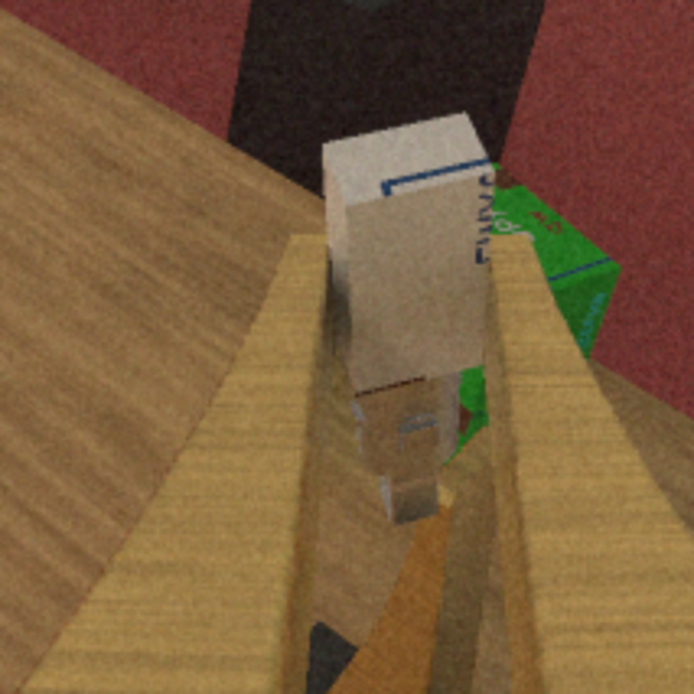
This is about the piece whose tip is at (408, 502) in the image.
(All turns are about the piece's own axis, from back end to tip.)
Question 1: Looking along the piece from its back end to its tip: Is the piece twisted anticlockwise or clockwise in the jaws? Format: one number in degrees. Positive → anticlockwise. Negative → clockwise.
+17.3
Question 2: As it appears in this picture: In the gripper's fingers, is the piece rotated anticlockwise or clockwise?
anticlockwise
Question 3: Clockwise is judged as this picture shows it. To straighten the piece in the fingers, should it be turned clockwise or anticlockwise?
clockwise
